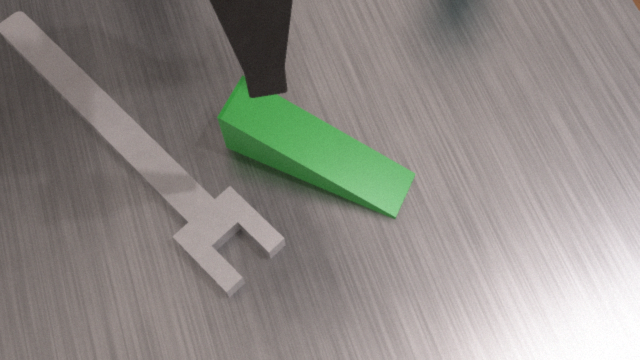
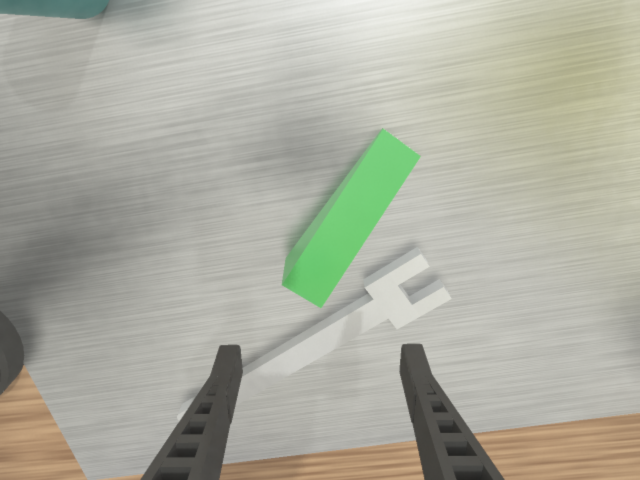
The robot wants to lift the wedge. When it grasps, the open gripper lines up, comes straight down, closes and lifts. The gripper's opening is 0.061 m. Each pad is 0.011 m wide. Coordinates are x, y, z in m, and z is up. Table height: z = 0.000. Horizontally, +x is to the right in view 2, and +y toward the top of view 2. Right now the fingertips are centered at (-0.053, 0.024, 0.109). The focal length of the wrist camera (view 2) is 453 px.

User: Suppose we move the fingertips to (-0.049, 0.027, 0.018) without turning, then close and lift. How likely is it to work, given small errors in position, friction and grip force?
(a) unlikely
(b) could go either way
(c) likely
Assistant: b

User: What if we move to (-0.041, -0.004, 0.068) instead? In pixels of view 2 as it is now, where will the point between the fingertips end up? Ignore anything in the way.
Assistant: (343, 350)

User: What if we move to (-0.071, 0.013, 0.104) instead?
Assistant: (276, 373)
